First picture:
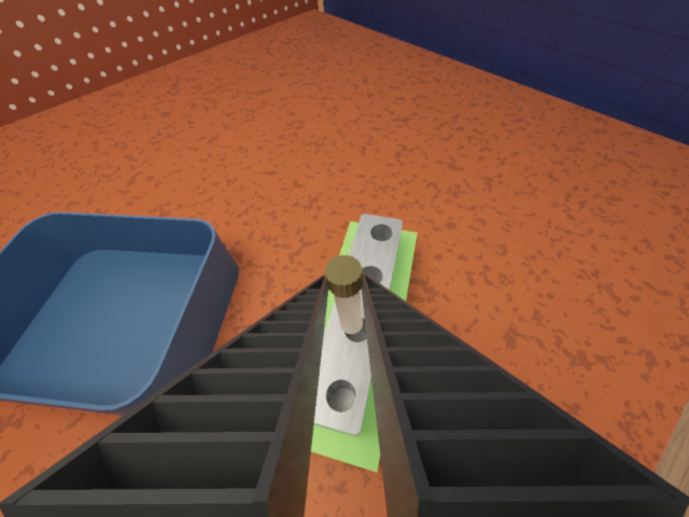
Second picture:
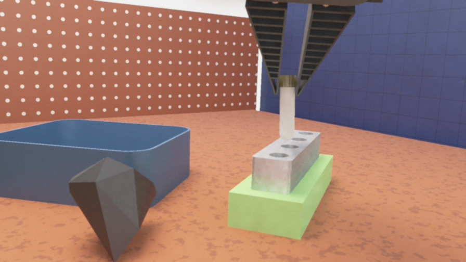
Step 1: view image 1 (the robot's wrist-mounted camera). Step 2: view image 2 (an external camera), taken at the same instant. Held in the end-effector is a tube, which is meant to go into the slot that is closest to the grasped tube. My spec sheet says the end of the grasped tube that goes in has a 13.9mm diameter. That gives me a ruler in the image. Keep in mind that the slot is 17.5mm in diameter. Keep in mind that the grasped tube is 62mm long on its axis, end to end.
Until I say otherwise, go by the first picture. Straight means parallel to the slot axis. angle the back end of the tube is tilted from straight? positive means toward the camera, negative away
-3.8°
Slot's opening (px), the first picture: x=357, y=329
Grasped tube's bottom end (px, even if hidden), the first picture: x=352, y=327
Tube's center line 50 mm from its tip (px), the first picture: x=345, y=283
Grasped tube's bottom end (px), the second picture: x=286, y=140
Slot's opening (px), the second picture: x=289, y=146
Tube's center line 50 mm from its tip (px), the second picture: x=287, y=87
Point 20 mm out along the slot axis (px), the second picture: x=290, y=125
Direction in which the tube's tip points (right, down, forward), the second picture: [0.00, 0.99, 0.10]
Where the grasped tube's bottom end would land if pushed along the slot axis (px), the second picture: x=286, y=146
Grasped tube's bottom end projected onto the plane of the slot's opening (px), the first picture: x=352, y=330
